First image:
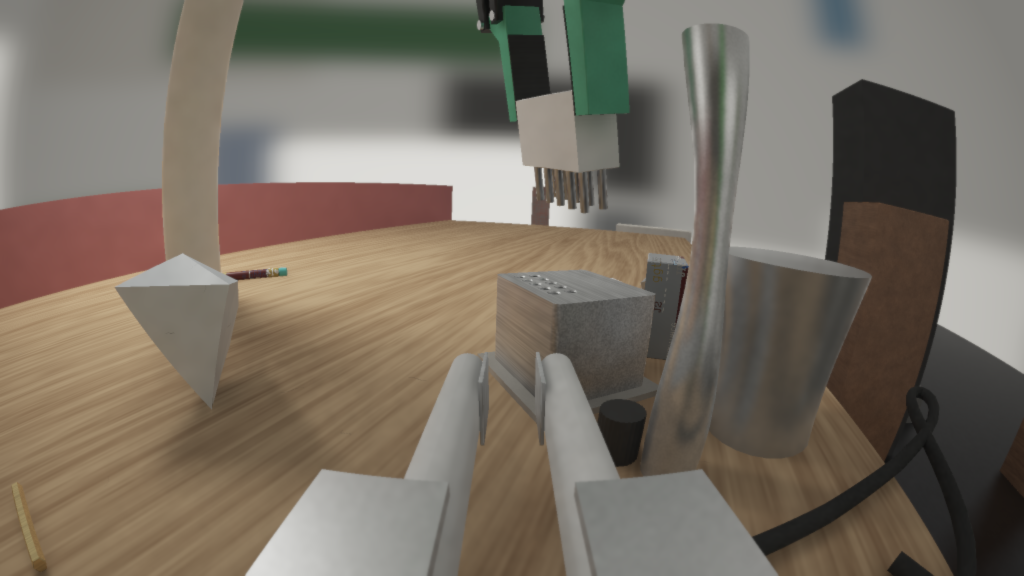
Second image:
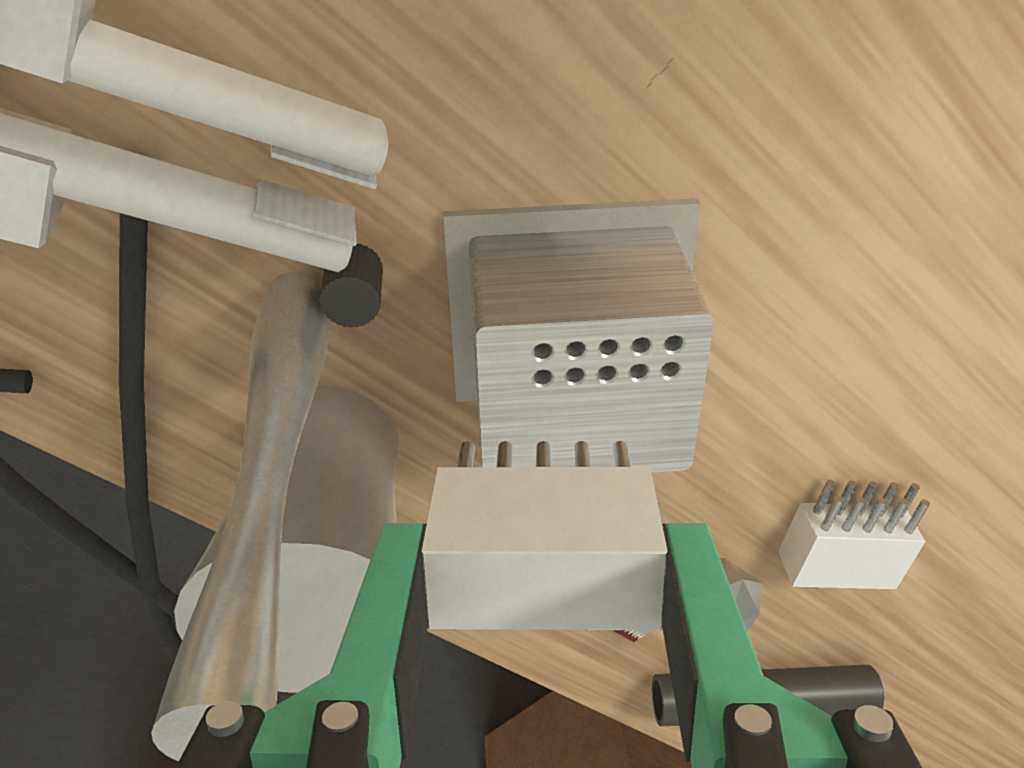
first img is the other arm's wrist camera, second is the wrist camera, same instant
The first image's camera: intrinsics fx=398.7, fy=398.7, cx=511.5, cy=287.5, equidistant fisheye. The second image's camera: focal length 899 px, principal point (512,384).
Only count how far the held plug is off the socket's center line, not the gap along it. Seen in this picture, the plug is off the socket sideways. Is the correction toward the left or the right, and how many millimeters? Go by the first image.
Toward the left, 9 mm
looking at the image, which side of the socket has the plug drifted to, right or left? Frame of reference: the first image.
right
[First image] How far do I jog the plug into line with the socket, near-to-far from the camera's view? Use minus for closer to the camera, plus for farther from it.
+18 mm
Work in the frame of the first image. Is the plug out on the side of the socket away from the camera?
No
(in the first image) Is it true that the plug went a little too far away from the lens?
No
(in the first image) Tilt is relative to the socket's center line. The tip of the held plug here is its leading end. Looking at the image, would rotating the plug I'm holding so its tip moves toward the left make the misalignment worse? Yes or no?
No
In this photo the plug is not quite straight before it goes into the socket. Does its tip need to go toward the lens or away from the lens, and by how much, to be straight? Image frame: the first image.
Toward the lens, 11°
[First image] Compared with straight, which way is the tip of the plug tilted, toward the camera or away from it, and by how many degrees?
Away from the camera, 11°
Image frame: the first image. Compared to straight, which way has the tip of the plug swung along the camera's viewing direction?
Away from the camera
